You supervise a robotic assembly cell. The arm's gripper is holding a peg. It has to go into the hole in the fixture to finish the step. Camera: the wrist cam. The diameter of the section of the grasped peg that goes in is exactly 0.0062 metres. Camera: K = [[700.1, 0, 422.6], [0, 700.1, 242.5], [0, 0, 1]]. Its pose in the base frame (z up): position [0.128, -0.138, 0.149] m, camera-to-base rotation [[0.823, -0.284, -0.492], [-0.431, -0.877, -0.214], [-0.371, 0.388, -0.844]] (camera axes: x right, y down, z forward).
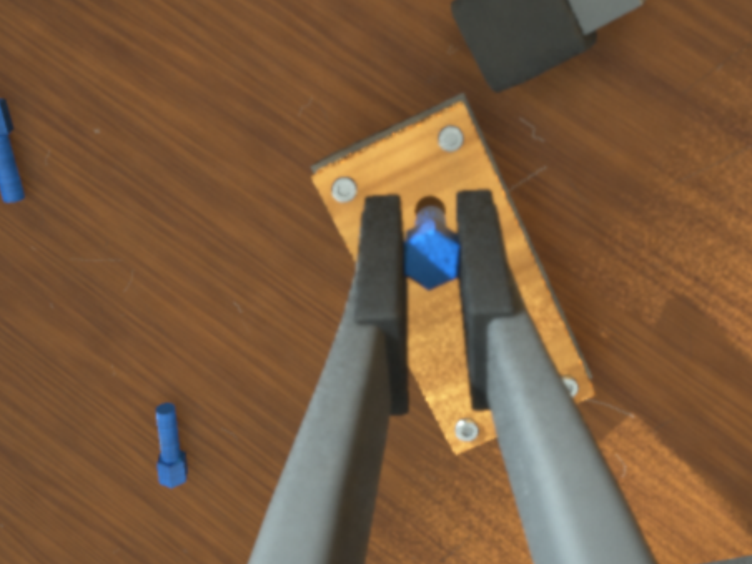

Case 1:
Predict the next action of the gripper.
It's lined up and straight, so push it straight in.
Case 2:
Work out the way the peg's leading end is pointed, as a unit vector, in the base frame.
[-0.41, -0.01, -0.91]
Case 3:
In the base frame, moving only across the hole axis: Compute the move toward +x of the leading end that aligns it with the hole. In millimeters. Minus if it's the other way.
0.0
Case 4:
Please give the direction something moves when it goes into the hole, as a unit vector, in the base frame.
[-0.41, 0.00, -0.91]
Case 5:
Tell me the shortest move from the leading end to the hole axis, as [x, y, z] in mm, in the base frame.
[0.0, -0.1, 0.0]
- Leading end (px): (430, 221)
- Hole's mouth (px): (430, 211)
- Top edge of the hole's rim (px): (430, 195)
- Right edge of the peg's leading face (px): (446, 221)
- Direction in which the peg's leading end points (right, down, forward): [0.01, -0.23, 0.97]
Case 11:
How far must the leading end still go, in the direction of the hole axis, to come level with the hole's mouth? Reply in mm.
Unclear when looking along the axis: probably 3 to 20 mm. A look from the side would settle it.
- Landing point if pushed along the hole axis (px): (430, 210)
